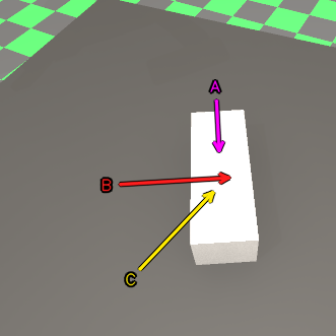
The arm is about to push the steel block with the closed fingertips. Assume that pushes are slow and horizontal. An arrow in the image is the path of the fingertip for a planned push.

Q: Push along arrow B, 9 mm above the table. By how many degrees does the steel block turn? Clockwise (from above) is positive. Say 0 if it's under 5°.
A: 22
